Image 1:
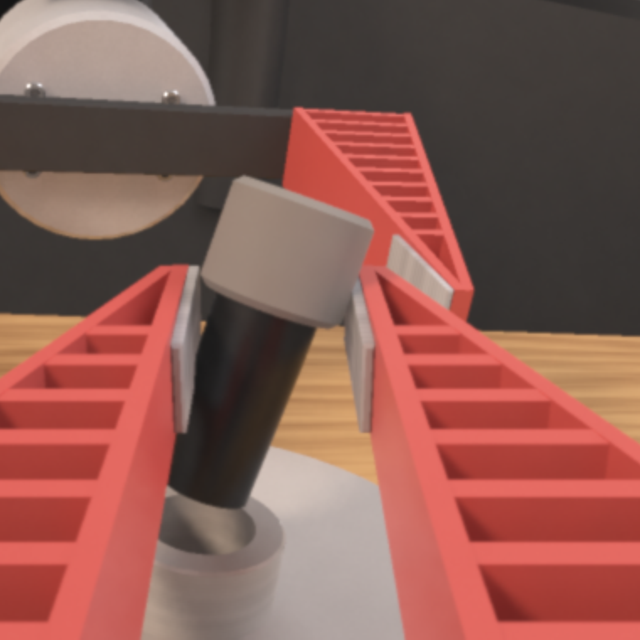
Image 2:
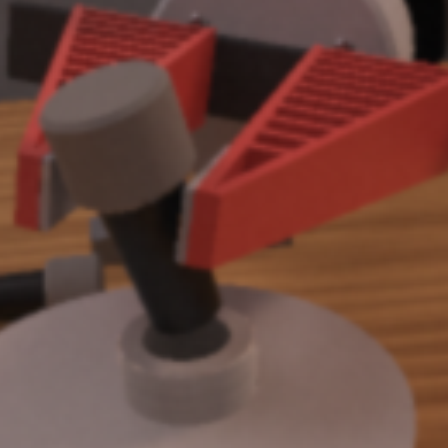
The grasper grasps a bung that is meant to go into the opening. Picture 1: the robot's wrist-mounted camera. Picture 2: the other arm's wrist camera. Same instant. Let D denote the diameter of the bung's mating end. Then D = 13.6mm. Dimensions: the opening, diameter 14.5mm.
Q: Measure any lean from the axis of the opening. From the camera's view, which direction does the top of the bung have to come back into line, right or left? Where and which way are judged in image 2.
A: Right
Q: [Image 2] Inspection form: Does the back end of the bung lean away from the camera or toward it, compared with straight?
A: The back end leans 5° toward the camera.
